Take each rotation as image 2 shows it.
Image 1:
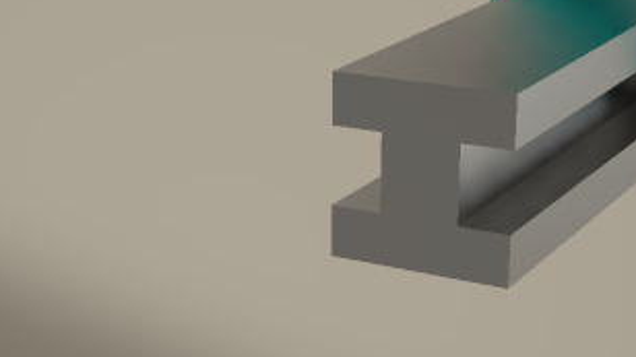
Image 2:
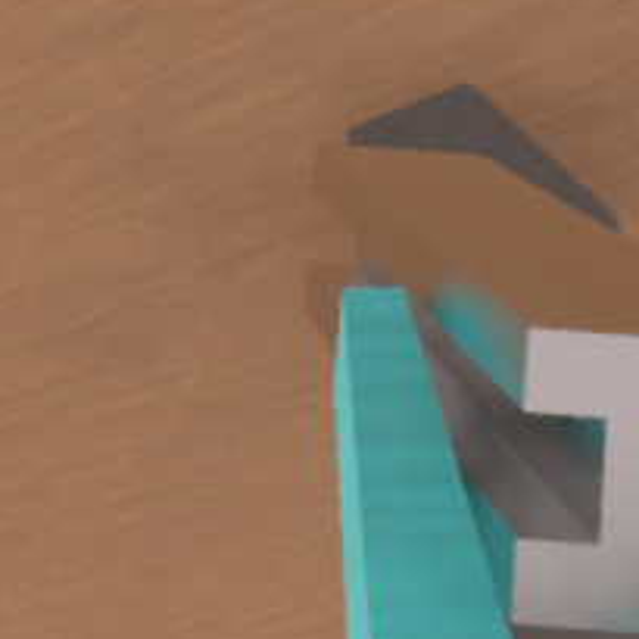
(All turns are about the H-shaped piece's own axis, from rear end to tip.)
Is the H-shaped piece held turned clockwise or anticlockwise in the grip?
clockwise
